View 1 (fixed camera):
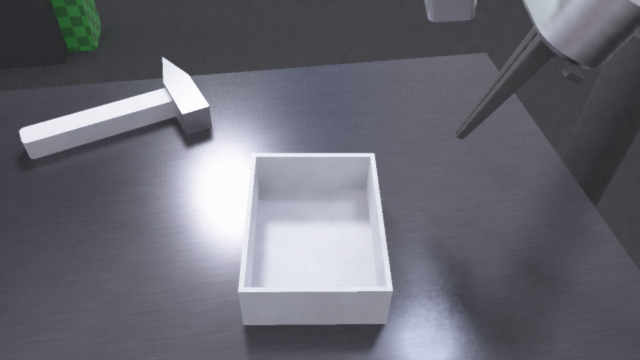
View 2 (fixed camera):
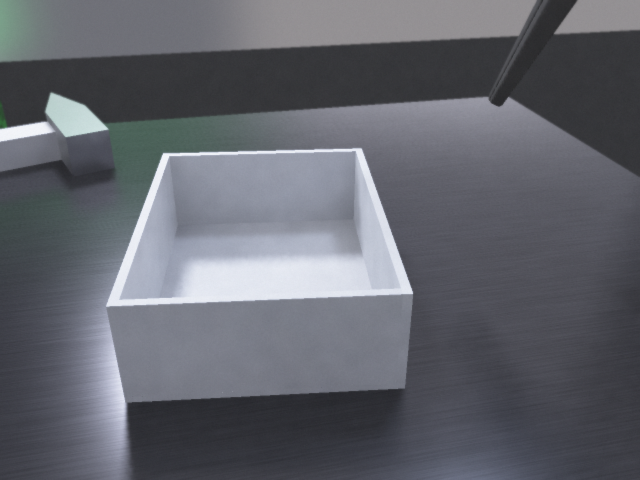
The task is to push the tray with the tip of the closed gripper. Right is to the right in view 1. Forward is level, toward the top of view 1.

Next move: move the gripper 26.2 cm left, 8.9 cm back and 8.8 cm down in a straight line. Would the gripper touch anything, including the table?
Yes
